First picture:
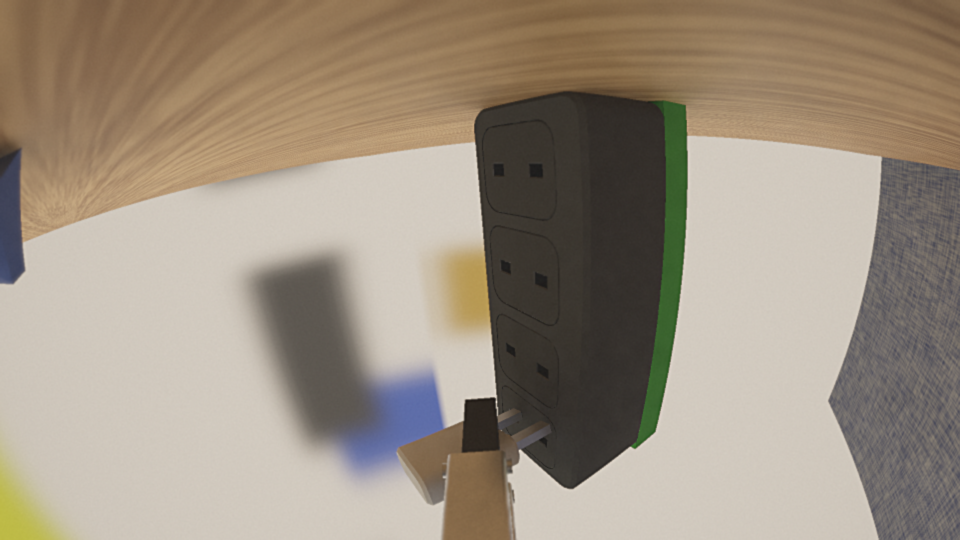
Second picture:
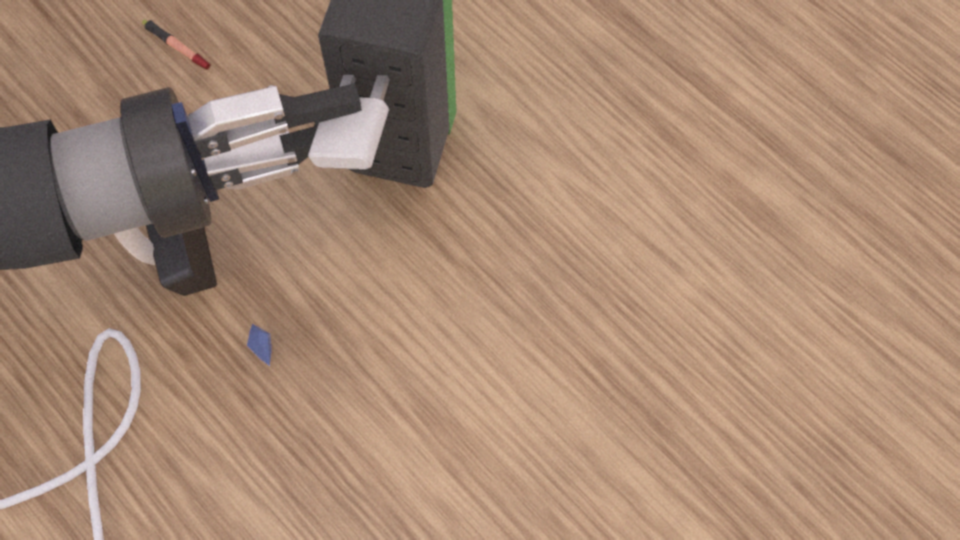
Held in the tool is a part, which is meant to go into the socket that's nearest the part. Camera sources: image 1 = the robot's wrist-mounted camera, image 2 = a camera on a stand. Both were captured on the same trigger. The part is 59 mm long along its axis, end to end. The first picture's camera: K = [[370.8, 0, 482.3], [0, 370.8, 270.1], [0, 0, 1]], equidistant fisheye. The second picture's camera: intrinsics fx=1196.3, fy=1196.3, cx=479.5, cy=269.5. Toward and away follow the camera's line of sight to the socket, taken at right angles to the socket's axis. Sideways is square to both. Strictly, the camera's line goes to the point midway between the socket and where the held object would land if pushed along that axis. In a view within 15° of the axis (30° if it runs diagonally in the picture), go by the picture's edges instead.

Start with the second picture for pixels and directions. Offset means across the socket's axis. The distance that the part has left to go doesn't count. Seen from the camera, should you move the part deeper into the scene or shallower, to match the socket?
Shallower
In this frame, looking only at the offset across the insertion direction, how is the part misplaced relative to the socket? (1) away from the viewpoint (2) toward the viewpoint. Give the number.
1
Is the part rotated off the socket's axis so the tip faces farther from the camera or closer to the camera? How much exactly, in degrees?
farther, 1°
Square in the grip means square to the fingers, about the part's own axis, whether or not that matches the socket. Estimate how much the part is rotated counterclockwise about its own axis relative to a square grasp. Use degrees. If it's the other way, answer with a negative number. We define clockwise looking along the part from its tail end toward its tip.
+18
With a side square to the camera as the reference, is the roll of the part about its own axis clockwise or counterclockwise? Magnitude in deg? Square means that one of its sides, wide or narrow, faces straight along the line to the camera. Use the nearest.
counterclockwise, 32°
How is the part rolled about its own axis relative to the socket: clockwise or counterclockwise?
counterclockwise
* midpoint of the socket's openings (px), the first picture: (527, 427)
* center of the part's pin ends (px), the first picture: (532, 419)
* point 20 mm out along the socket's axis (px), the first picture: (492, 445)
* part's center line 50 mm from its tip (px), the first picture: (431, 467)
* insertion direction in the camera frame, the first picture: [0.85, -0.23, 0.48]
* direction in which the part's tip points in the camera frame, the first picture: [0.85, -0.24, 0.46]
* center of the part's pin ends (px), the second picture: (366, 76)
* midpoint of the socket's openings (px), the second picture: (376, 65)
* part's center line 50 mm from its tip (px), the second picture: (343, 149)
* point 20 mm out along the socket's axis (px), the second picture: (366, 94)
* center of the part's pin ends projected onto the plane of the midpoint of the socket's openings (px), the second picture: (367, 74)
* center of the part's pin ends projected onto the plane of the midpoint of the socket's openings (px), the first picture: (535, 417)
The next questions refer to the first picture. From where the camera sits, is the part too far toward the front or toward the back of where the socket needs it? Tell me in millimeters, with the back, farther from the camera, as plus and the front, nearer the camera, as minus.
-12.3 mm
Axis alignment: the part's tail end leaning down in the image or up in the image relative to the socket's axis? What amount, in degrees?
0°
